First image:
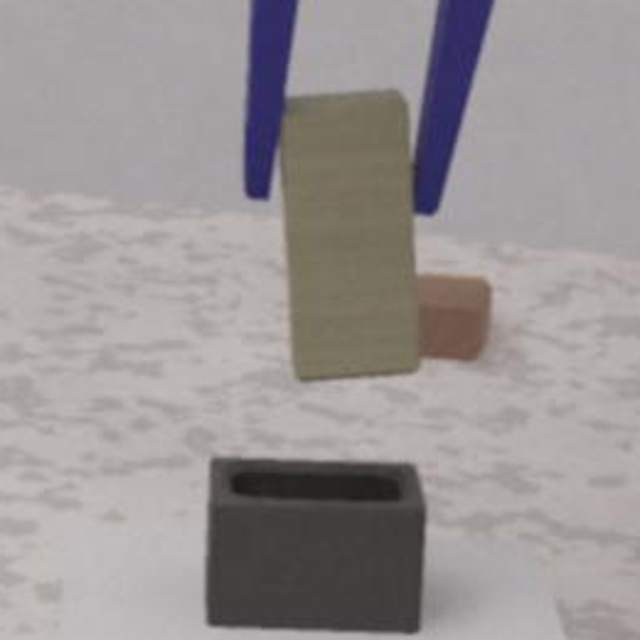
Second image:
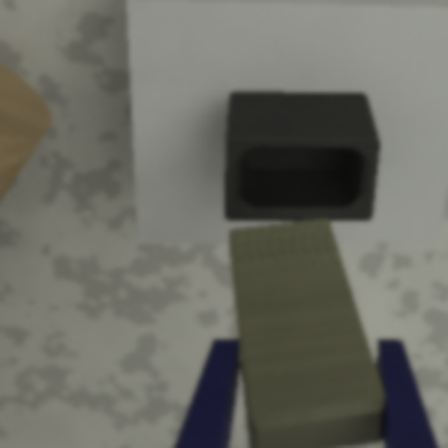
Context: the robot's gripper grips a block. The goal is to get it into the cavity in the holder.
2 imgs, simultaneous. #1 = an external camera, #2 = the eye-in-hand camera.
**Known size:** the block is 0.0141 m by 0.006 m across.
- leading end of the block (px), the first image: (355, 372)
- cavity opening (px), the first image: (316, 481)
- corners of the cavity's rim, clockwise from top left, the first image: (230, 462), (397, 468), (405, 500), (232, 494)
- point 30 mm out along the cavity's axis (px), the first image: (329, 222)
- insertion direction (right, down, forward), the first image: [-0.04, 0.98, 0.19]
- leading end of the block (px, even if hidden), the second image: (279, 237)
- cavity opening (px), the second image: (301, 182)
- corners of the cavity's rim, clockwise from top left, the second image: (240, 151), (365, 152), (359, 211), (239, 211)
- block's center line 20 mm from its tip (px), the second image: (301, 346)
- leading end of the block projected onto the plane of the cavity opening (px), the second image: (277, 182)
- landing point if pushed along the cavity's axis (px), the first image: (349, 482)
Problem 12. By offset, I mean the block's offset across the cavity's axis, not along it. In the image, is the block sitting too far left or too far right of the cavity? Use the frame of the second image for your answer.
Left
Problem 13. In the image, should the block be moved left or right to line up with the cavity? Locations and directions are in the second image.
Right
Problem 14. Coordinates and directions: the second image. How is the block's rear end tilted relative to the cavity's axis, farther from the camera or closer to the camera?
closer
